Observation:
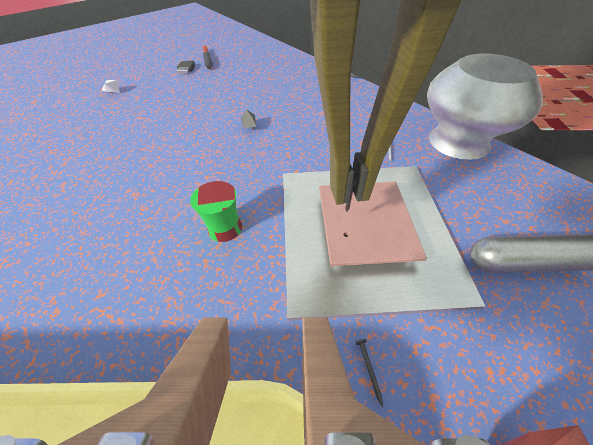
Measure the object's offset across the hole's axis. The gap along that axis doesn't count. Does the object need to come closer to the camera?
Yes.
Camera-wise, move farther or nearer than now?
Nearer
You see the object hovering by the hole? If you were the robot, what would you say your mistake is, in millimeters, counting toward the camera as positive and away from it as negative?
-5 mm
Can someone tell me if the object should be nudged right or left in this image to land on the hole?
It should be nudged right.
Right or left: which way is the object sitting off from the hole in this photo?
left
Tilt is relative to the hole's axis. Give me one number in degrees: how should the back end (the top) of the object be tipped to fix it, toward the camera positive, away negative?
-9°
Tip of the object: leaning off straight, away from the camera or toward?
Away
